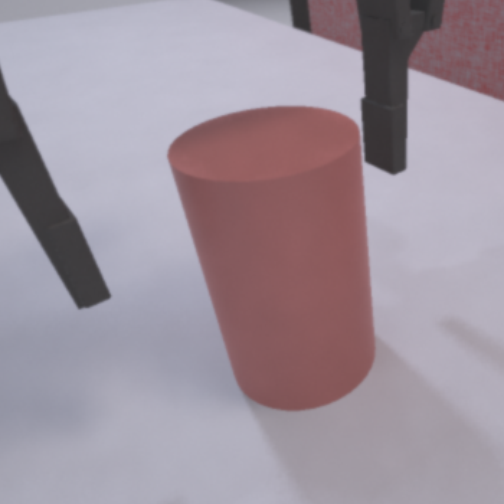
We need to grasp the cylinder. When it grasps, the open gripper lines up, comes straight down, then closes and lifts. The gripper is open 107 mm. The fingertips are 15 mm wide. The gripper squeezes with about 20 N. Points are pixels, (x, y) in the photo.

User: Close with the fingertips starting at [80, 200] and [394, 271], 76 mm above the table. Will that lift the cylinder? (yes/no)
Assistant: no
